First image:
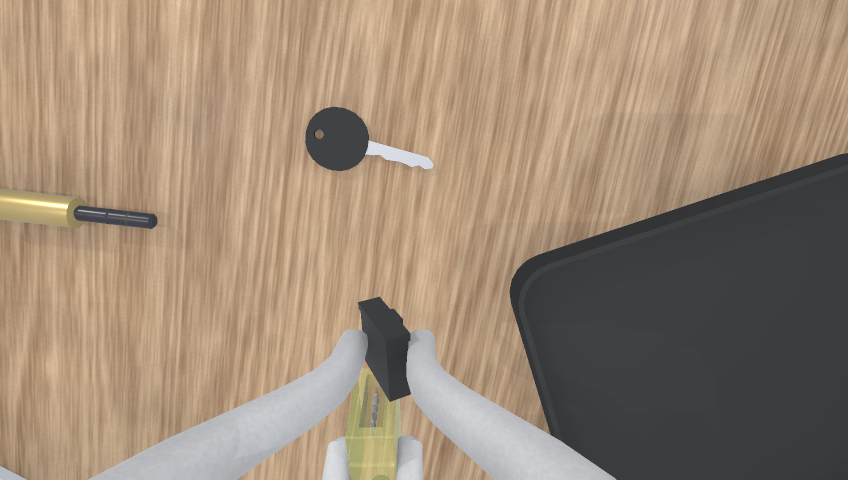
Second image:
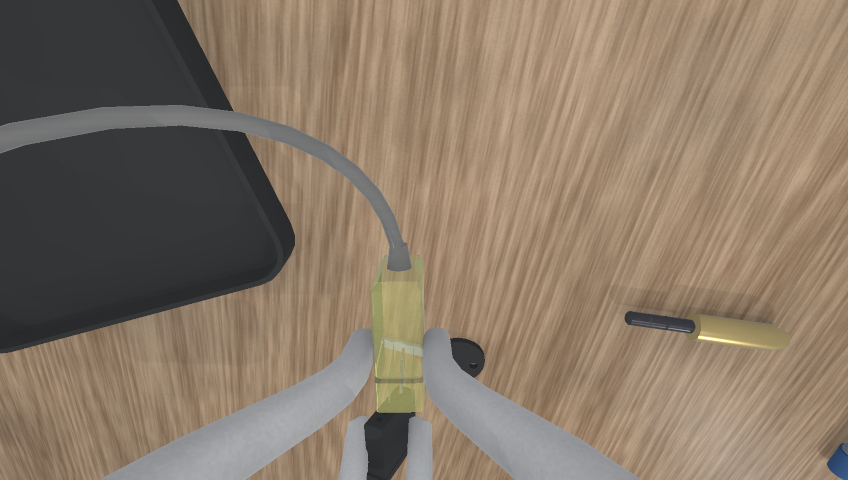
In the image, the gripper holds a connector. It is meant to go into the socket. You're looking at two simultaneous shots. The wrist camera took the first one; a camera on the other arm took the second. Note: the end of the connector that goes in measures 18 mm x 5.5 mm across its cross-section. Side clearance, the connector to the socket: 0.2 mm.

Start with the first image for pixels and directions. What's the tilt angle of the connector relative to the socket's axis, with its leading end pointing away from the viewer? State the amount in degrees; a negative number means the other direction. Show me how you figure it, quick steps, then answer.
If it were straight, the connector would be seen about 48° from end-on
It's seen about 52° from end-on
Its rear end leans 52 - 48 = 4° away from the viewer, so its leading end points toward the viewer
Final answer: -4

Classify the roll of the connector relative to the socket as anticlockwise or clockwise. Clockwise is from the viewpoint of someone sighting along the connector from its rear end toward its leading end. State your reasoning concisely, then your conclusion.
Across its leading end, its midline runs from (376, 380) to (396, 374)
Matched to the socket, that would run from (375, 377) to (397, 377)
So it's rolled about 26° anticlockwise
Final answer: Anticlockwise

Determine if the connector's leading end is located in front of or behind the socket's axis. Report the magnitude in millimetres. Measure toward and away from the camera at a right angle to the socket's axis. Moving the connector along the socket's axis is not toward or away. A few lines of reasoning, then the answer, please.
The first image: leading end at (386, 377), socket at (374, 399)
The second image: leading end at (390, 405), socket at (402, 384)
Let g be the gap along the axis, d the offset away from the first image's camera, and s the offset to the right in the first image
s ≈ 3.6 mm
In the first image it looks 4.8 mm out along the axis: 0.71 g + 0.7 d - 0.01 s = 4.8
In the second image it looks 5.3 mm out along the axis: 0.84 g - 0.53 d - 0.11 s = 5.3
Solving: g = 6.8 mm, d = 0.0 mm
Final answer: 0.0 mm

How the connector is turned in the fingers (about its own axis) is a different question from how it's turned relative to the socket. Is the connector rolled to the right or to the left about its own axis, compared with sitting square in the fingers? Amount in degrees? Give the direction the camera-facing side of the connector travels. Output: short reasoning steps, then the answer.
Across its leading end, its midline runs from (376, 380) to (396, 374)
Square in the fingers, that would run from (375, 377) to (397, 377)
So it's rolled about 26° to the right
Final answer: 26° right

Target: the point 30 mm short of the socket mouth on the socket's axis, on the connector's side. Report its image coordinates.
(367, 302)

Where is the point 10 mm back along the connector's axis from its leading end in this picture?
(384, 344)

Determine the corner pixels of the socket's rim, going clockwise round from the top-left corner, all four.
(366, 374), (387, 374), (382, 427), (358, 427)

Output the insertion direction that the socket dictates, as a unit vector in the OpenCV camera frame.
[0.01, 0.91, 0.41]

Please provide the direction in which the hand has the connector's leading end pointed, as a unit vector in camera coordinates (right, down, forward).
[0.03, 0.93, 0.36]

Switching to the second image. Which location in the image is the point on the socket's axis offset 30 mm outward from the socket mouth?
(405, 477)

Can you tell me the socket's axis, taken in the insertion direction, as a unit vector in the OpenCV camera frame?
[-0.01, -0.97, -0.24]

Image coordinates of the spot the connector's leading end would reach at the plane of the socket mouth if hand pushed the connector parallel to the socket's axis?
(389, 383)

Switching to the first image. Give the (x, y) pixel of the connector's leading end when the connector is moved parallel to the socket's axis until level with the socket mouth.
(387, 397)

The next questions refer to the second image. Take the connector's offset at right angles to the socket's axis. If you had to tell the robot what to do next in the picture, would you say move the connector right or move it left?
I'd say move it right.

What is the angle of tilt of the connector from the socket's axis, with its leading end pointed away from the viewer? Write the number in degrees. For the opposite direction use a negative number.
-4
